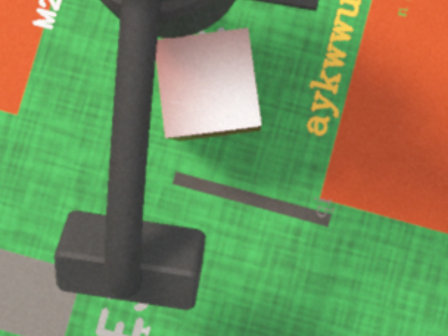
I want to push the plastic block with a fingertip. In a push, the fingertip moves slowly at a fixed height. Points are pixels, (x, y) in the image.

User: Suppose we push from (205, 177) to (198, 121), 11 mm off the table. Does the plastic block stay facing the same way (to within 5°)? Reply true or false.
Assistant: false
